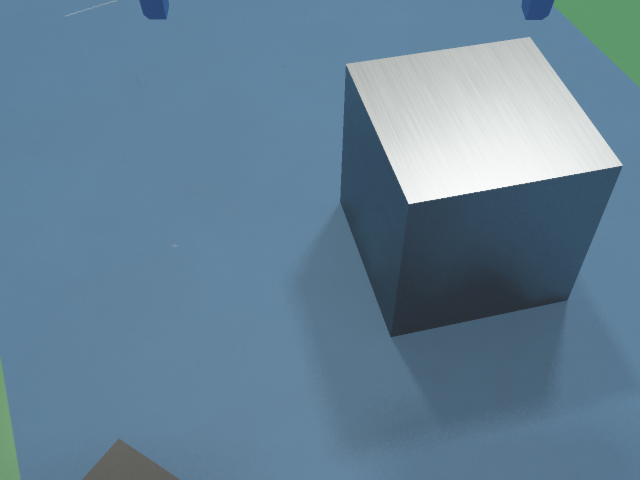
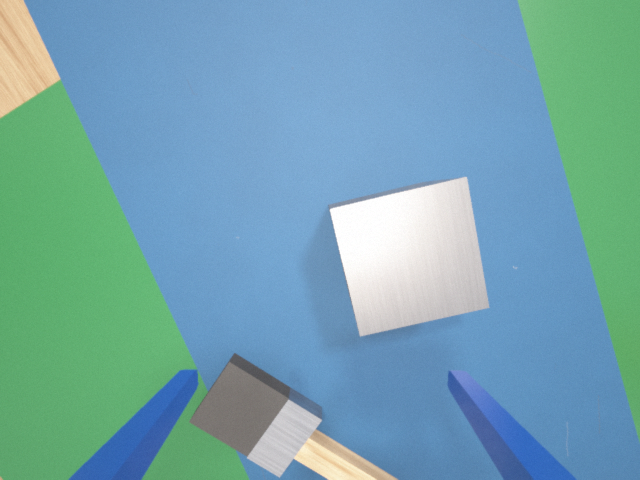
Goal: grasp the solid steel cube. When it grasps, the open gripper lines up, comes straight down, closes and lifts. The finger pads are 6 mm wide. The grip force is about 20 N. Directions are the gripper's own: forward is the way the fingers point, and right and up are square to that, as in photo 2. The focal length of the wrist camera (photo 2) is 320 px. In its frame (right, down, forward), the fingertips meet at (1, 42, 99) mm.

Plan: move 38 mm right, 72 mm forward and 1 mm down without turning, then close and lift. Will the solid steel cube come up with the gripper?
No

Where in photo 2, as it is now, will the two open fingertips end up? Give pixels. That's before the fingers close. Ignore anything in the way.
(321, 302) and (467, 303)

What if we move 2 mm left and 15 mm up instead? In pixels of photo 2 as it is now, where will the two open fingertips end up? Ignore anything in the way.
(188, 329) and (444, 330)

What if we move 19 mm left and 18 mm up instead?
(132, 320) and (388, 321)
